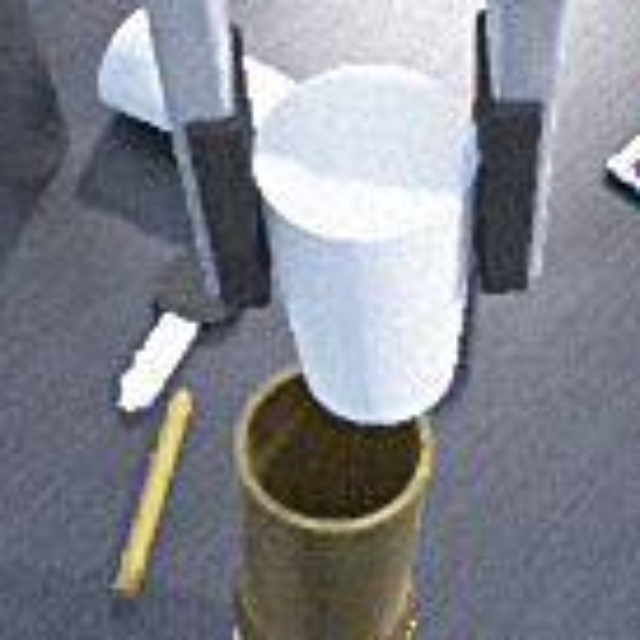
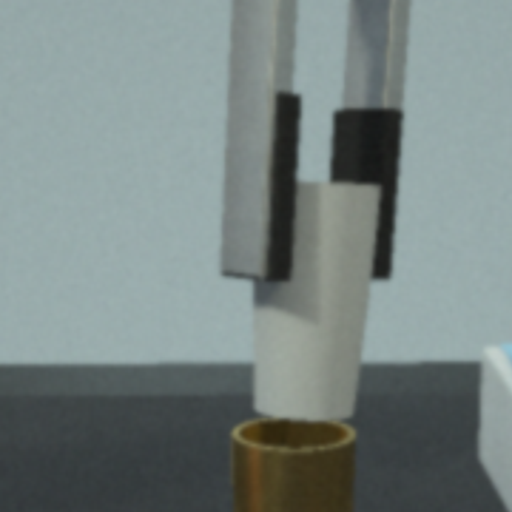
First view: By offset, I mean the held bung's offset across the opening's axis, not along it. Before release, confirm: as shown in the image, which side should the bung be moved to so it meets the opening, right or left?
Left
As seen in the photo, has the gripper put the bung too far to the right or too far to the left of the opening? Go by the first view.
It has put it too far to the right.
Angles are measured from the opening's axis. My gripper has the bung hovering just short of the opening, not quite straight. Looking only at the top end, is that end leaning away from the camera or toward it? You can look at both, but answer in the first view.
Toward the camera.
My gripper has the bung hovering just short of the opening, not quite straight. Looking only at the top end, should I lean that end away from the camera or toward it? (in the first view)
Away from the camera.
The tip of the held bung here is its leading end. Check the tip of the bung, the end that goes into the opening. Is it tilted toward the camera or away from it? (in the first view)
Away from it
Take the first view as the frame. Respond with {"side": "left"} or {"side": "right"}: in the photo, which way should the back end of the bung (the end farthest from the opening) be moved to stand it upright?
{"side": "right"}
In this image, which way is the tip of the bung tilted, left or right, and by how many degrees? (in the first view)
Right, 5 degrees
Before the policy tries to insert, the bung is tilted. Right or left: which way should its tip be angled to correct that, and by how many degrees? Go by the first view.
Left, 5 degrees
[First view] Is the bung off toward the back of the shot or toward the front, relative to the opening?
Toward the back
